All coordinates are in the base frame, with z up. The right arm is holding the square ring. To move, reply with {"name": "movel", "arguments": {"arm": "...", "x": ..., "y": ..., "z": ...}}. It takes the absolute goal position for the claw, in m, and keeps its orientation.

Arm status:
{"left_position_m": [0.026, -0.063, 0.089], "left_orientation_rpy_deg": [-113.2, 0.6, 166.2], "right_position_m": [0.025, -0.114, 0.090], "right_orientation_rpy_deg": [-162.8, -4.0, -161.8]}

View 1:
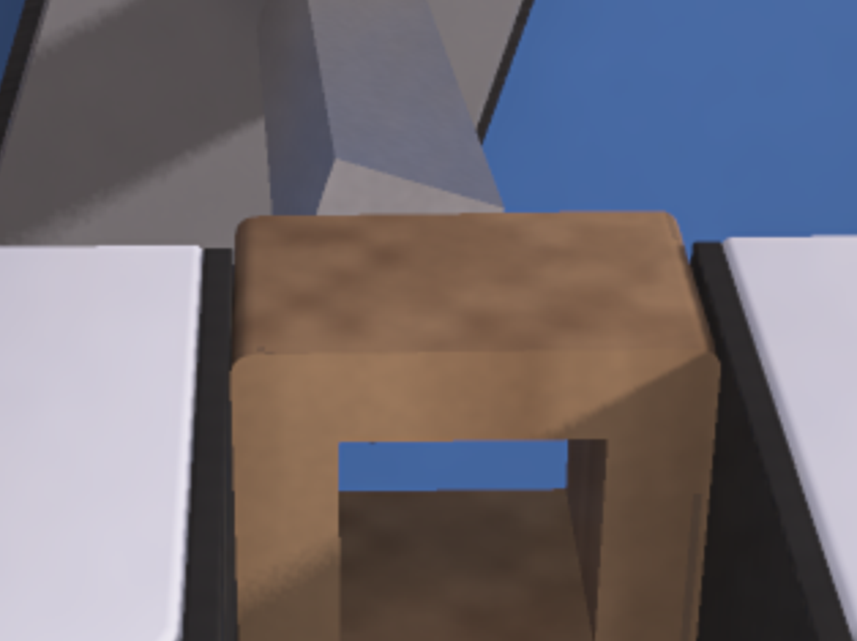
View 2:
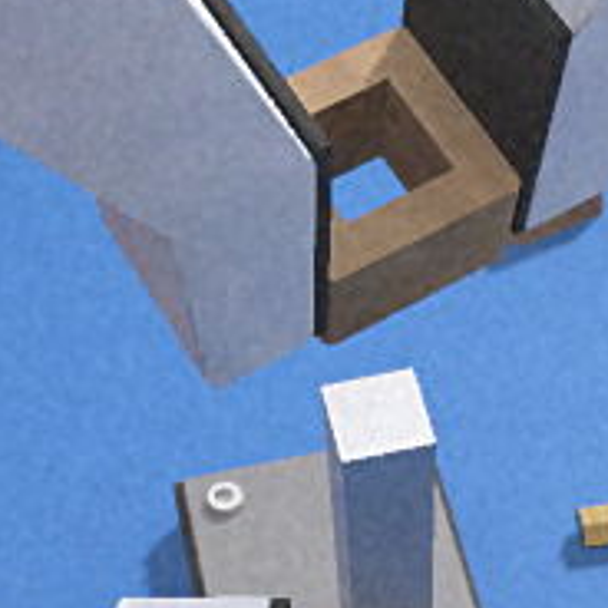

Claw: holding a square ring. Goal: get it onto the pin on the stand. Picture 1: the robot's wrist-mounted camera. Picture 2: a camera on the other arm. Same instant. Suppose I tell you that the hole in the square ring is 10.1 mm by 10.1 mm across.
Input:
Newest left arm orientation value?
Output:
[-113.2, 0.6, 166.2]
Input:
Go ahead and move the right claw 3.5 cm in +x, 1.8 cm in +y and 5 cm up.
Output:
{"name": "movel", "arguments": {"arm": "right", "x": 0.060, "y": -0.096, "z": 0.140}}
